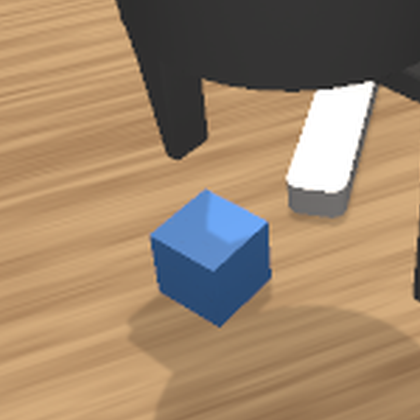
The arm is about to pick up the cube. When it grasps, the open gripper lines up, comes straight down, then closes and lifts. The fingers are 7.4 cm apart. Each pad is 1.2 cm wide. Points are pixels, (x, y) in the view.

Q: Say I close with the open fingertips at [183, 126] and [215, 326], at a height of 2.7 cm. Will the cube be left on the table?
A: Yes.
